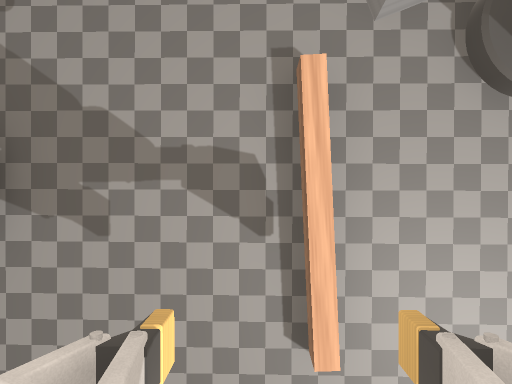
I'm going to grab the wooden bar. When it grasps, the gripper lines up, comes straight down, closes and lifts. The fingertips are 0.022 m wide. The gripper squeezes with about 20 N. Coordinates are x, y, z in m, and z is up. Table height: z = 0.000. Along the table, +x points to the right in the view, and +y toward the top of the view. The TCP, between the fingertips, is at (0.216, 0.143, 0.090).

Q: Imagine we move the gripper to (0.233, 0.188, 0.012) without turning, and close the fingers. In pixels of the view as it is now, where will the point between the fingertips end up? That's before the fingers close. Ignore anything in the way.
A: (301, 221)

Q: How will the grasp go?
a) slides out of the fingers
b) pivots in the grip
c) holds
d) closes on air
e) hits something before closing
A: c

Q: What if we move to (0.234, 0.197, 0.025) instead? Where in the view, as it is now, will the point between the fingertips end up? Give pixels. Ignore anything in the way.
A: (305, 209)

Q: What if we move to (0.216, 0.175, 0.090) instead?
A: (285, 265)

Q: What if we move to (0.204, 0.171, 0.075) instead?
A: (258, 267)

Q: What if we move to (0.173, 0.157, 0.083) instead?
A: (194, 300)

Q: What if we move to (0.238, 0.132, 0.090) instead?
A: (332, 359)

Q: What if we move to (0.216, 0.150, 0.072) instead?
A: (283, 306)
